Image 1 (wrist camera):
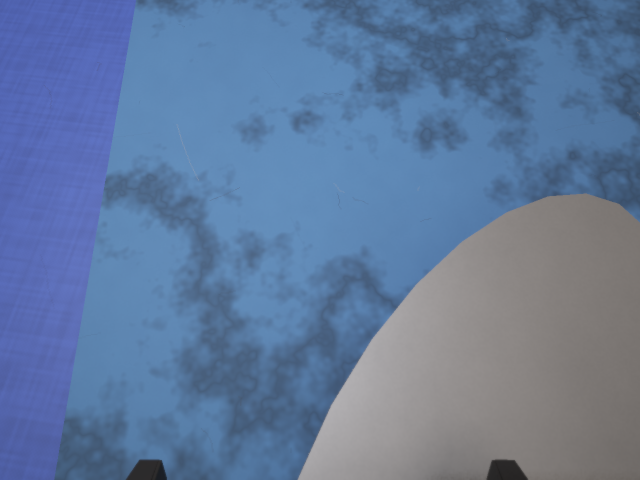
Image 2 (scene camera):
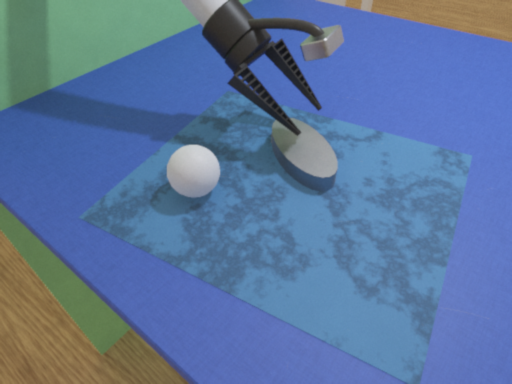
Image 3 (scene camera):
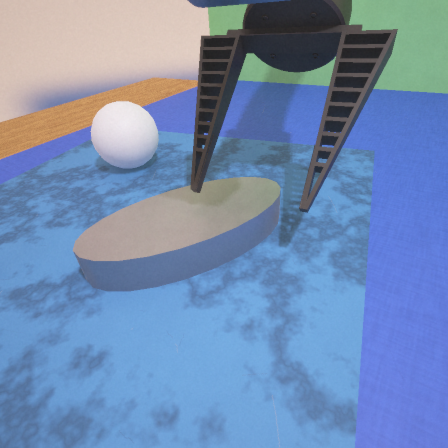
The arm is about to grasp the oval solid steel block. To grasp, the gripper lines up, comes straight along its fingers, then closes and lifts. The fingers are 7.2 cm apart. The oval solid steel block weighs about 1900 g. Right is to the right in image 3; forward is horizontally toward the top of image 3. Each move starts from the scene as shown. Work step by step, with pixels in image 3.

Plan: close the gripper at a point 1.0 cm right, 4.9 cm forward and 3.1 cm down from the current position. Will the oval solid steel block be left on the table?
Open fingertips: [216, 193] and [296, 207]
Their height above the table: 1.0 cm
Way in: clear.
The fingers overlap it by 1.4 cm from their tips.
They meet a corner or a slope.
That's too steep for friction to hold.
Answer: Yes.

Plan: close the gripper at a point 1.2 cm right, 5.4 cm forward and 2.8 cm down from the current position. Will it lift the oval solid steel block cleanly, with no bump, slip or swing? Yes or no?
Open fingertips: [218, 188] and [297, 201]
Their height above the table: 1.2 cm
Way in: clear.
The fingers overlap it by 0.8 cm from their tips.
They meet a corner or a slope.
That's too steep for friction to hold.
Answer: No
